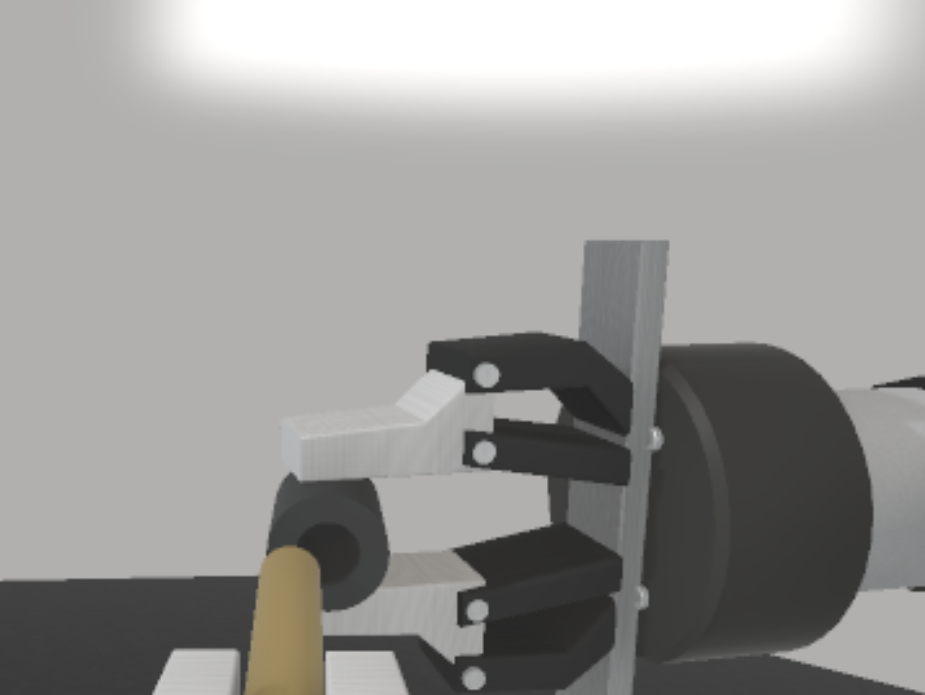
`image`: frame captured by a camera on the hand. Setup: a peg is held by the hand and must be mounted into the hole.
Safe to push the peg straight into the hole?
No. Swing the peg's back end 3° toward the camera, pivoting on its leading end. Move the peg 6.8 mm right and 4.0 mm toward the camera. Then slide it straight in.
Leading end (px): (290, 574)
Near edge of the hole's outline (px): (329, 522)
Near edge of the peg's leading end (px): (291, 546)
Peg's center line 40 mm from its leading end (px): (285, 685)
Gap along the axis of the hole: 1.0 mm
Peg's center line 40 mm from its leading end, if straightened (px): (280, 674)
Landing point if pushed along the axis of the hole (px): (290, 572)
